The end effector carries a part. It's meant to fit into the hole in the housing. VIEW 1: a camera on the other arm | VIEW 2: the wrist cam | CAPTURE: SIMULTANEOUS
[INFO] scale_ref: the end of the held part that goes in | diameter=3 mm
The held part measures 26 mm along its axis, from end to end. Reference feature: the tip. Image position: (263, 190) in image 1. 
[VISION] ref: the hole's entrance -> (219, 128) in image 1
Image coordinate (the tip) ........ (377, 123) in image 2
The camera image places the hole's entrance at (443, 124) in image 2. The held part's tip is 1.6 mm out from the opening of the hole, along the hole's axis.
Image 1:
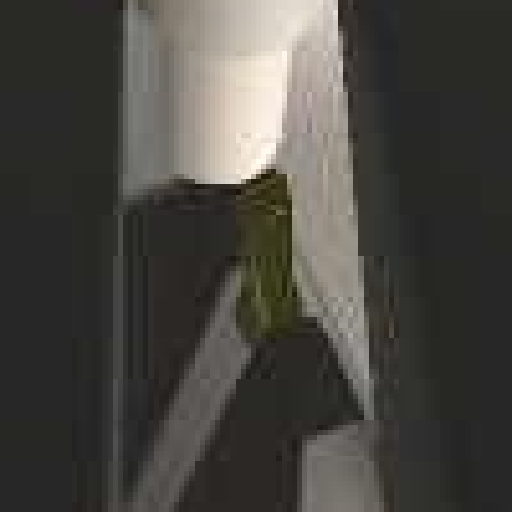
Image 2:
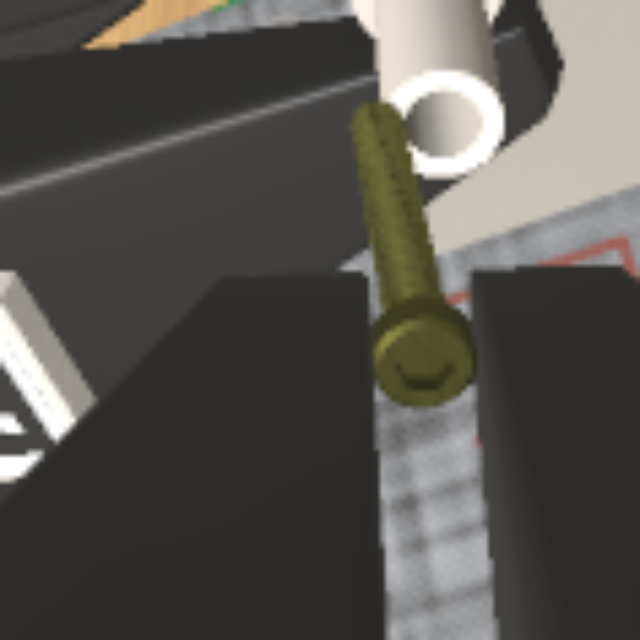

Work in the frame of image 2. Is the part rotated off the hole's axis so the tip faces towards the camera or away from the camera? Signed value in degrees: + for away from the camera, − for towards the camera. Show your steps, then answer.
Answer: If it were straight, the part would be seen about 30° from end-on
It's seen about 25° from end-on
Its rear end leans 30 - 25 = 5° towards the camera, so its tip points away from the camera
Answer: 5

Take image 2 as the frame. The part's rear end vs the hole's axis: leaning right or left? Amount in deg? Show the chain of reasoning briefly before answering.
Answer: Tip at (377, 123)
20 mm back along its center line: (412, 303)
If it were straight, that would be at (390, 337)
The difference has a component of 25.4 px right
At about 21.61 px/mm, that's 25.4 / 21.61 = 1.2 mm
Its rear end leans asin(1.2 / 20) = 3° that way, so its tip points left
Answer: right, 3°

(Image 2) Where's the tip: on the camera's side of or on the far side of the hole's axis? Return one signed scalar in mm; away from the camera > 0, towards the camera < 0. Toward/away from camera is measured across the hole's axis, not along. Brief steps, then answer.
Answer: Image 2: tip at (377, 123), hole at (443, 124)
Image 1: tip at (263, 190), hole at (219, 128)
Let g be the gap along the axis, d the offset away from image 2's camera, and s the offset to the right in image 2
s ≈ -3.6 mm
In image 2 it looks -0.5 mm out along the axis: 0.5 g + 0.87 d + 0.03 s = -0.5
In image 1 it looks 2.6 mm across the axis (right is positive): -0.92 d - 0.38 s = 2.6
Solving: g = 1.5 mm, d = -1.3 mm
Answer: -1.3
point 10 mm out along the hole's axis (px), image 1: (214, 202)
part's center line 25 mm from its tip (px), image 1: (269, 316)
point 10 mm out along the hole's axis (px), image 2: (454, 221)
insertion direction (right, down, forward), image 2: [-0.01, -0.56, 0.83]
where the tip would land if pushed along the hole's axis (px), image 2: (376, 109)
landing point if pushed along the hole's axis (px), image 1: (265, 178)

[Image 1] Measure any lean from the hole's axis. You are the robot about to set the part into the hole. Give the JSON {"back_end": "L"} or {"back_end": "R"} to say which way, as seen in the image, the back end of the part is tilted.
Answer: {"back_end": "R"}
